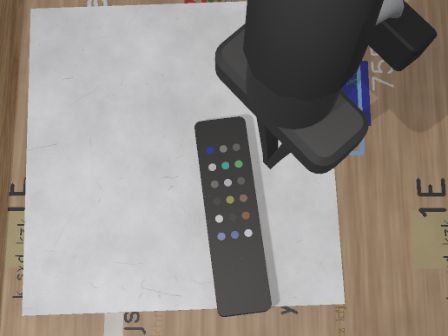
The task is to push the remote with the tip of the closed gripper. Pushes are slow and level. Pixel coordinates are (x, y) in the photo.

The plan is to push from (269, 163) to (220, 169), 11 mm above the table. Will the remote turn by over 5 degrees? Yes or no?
Yes
